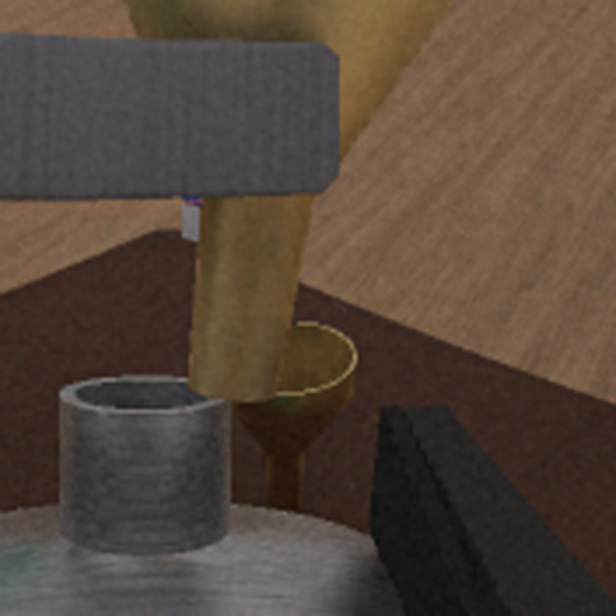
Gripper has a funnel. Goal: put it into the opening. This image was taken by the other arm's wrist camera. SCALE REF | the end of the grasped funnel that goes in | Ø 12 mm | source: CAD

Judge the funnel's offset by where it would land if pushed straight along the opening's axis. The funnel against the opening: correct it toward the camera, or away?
away

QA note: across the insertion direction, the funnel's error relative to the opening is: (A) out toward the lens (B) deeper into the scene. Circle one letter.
A

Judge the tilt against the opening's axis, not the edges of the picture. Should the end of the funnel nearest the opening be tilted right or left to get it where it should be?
right

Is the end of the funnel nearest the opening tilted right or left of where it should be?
left
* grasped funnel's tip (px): (231, 388)
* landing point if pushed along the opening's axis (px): (231, 403)
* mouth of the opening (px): (145, 393)
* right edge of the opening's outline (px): (216, 393)

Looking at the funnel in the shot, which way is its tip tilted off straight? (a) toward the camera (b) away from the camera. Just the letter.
b

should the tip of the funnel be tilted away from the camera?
no
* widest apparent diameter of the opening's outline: 142 px
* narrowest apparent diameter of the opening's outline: 31 px
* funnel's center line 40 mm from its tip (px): (276, 28)
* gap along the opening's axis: 2 mm
